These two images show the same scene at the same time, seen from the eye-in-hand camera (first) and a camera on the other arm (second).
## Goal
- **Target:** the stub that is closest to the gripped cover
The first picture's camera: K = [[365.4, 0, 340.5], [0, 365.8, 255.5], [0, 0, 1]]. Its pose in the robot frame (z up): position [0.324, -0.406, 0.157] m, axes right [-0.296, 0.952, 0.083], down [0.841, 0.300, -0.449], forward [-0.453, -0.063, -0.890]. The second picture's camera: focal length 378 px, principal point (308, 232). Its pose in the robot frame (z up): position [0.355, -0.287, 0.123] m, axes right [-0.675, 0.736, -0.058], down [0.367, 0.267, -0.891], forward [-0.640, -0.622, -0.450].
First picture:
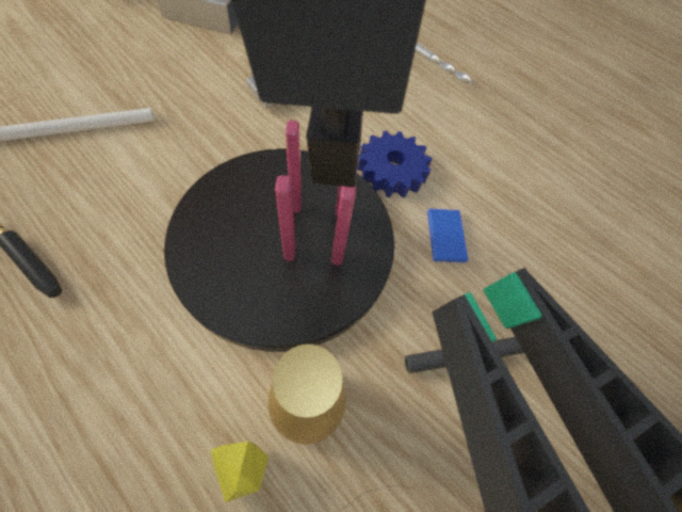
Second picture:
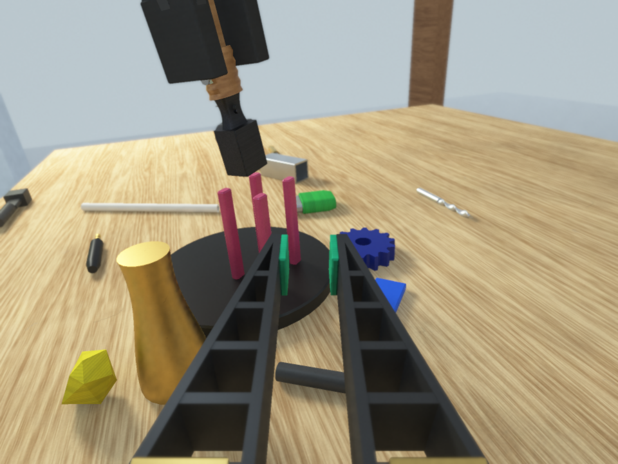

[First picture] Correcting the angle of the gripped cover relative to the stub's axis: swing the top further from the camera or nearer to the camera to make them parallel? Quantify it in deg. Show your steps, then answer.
If it were straight, the gripped cover would be seen about 41° from end-on
It's seen about 34° from end-on
Its top leans 41 - 34 = 7° nearer to the camera, so its bottom points further from the camera
Answer: further, 7 degrees

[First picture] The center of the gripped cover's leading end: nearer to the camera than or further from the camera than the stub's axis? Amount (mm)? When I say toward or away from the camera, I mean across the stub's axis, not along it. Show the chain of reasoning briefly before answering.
The first picture: bottom at (336, 164), stub at (348, 189)
The second picture: bottom at (247, 169), stub at (259, 195)
Let g be the gap along the axis, d the offset away from the first picture's camera, and s the offset to the right in the first picture
s ≈ -4.8 mm
In the first picture it looks 6.8 mm out along the axis: 0.61 g + 0.79 d + 0.03 s = 6.8
In the second picture it looks 12.3 mm out along the axis: 0.94 g + 0.27 d - 0.23 s = 12.3
Solving: g = 12.1 mm, d = -0.5 mm
Answer: nearer, 0.5 mm

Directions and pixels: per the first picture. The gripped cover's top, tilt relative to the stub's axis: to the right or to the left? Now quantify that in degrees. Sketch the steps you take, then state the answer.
Bottom at (336, 164)
20 mm back along its center line: (335, 117)
If it were straight, that would be at (342, 110)
The difference has a component of 5.5 px to the left
At about 4.01 px/mm, that's 5.5 / 4.01 = 1.4 mm
Its top leans asin(1.4 / 20) = 4° that way, so its bottom points to the right
Answer: left, 4 degrees
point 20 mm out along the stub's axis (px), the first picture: (356, 146)
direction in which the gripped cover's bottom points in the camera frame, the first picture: [0.00, 0.34, 0.94]
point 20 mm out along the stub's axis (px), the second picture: (254, 153)
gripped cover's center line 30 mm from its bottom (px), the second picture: (228, 103)
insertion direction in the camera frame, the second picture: [0.06, 0.89, 0.45]
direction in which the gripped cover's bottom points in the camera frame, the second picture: [0.18, 0.84, 0.50]
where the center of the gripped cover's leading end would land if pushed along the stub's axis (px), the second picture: (251, 194)
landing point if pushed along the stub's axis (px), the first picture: (334, 188)

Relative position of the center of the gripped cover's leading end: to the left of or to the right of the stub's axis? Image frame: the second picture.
left

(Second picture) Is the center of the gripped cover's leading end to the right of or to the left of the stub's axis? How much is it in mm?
left, 4.0 mm
